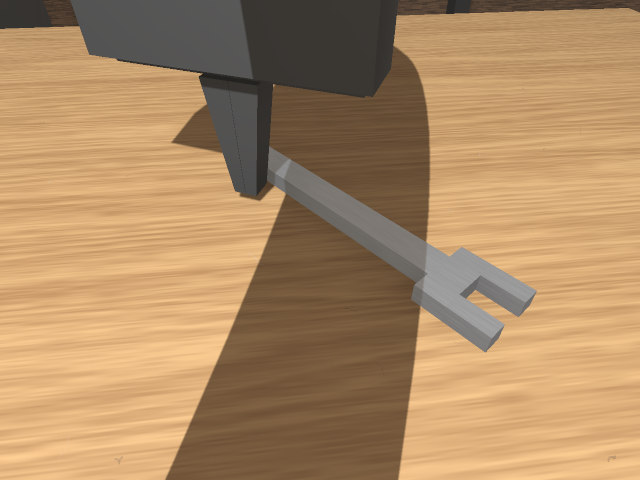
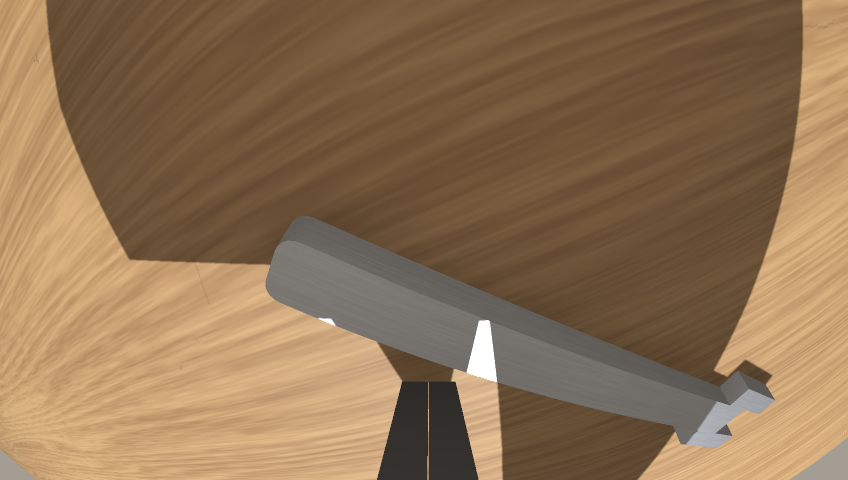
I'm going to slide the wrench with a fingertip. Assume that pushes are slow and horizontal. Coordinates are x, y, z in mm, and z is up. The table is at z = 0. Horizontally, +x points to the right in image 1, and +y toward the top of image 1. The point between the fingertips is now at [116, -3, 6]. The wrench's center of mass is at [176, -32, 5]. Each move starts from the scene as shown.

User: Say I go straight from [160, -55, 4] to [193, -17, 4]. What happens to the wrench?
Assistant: It slides, and turns counterclockwise by about 20° (seen from above).

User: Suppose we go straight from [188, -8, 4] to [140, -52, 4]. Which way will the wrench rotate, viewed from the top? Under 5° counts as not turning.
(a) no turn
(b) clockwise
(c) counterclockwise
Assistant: c

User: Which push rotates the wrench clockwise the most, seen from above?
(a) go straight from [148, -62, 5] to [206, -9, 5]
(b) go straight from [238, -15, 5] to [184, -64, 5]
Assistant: (b)

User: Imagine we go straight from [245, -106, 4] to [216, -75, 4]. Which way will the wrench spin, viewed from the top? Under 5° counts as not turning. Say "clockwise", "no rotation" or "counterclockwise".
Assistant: no rotation

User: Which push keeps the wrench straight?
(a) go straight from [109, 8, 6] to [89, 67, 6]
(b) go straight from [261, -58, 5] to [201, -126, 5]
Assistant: (a)
